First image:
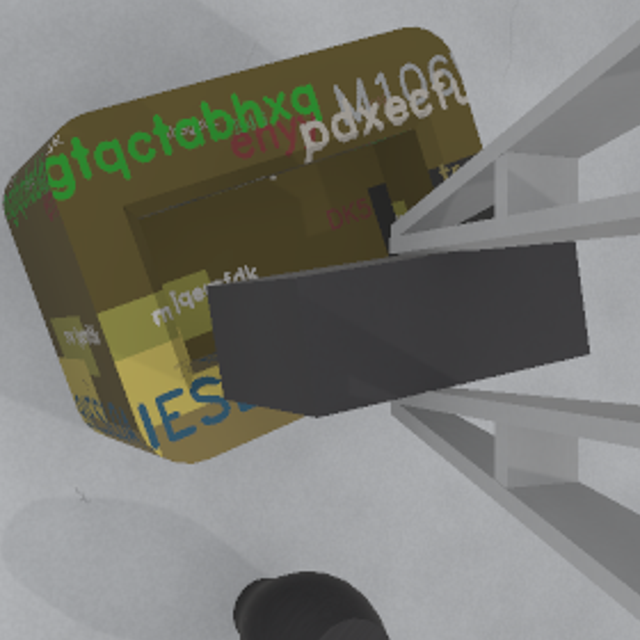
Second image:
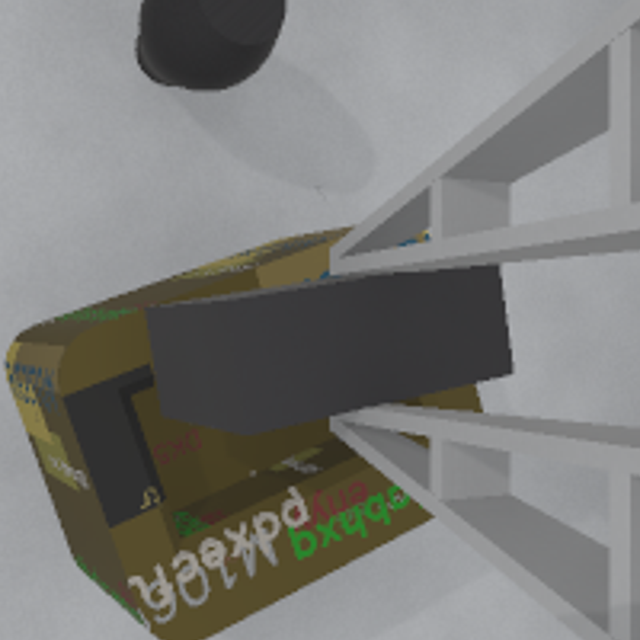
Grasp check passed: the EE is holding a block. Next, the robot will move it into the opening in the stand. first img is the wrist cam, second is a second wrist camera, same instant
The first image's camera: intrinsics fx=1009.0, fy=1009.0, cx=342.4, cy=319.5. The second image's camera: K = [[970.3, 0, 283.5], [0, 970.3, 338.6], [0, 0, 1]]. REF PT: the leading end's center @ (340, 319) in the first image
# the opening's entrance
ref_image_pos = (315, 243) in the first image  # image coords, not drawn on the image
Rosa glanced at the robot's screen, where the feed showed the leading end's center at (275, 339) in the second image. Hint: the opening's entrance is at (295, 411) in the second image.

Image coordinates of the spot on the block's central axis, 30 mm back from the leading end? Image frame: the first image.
(451, 318)
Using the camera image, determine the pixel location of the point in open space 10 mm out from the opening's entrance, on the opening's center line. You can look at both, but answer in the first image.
(346, 237)
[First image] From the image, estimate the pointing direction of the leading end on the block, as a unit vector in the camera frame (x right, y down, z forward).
[-0.45, 0.00, 0.89]
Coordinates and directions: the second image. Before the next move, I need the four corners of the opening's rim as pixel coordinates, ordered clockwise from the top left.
(134, 396), (395, 292), (433, 423), (185, 542)
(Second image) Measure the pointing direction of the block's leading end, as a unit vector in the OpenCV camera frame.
[-0.44, 0.00, 0.90]
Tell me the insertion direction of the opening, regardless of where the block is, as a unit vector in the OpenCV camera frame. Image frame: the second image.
[-0.44, -0.02, 0.90]
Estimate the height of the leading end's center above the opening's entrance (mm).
0.4 mm
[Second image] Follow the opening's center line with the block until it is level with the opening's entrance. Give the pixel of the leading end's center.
(274, 339)
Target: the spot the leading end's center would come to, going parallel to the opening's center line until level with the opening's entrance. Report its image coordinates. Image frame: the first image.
(339, 319)
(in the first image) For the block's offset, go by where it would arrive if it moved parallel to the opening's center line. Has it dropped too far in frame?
Yes
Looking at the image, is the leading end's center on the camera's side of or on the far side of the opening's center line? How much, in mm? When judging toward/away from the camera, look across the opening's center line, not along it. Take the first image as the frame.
far side, 2.4 mm
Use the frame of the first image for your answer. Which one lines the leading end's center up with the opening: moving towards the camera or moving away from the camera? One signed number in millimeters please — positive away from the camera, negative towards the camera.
-2.4
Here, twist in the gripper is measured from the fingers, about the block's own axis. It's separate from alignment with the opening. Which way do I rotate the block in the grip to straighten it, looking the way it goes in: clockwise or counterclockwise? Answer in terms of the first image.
clockwise
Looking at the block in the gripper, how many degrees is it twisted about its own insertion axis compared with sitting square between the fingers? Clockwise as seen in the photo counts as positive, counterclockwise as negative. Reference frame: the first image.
-9.5°
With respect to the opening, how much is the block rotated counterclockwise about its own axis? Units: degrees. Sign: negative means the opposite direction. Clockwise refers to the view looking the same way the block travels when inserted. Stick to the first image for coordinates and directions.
-10.4
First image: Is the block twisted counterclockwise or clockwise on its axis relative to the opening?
clockwise
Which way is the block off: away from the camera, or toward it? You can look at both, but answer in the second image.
toward
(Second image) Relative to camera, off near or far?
Near
